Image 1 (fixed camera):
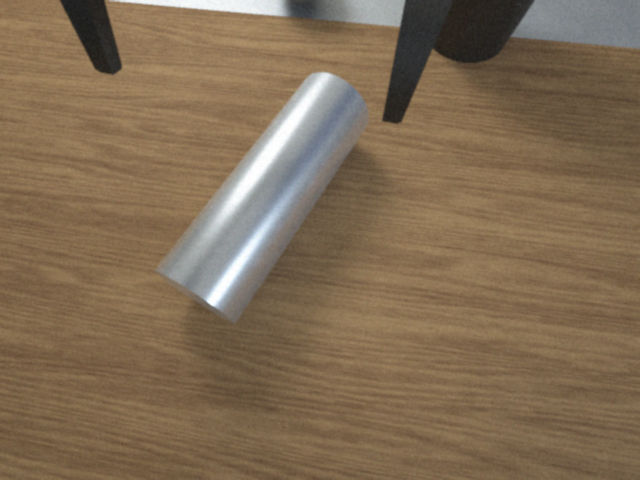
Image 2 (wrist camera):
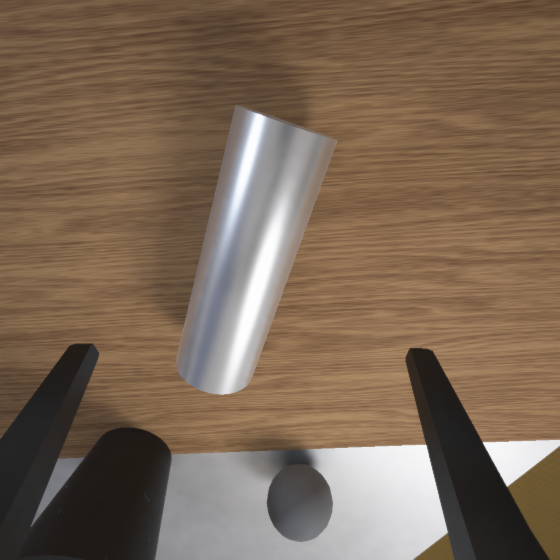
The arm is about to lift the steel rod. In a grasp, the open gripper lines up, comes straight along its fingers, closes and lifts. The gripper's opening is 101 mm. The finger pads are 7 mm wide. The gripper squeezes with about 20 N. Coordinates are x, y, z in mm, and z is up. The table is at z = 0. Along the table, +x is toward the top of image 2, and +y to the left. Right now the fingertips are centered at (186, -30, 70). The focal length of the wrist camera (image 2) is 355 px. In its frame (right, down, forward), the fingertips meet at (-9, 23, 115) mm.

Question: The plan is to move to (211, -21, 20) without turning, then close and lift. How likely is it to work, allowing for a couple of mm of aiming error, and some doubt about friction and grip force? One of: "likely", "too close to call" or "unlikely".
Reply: too close to call

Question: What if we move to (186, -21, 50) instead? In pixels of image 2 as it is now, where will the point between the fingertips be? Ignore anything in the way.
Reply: (233, 317)

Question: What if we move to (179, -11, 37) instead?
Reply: (214, 315)
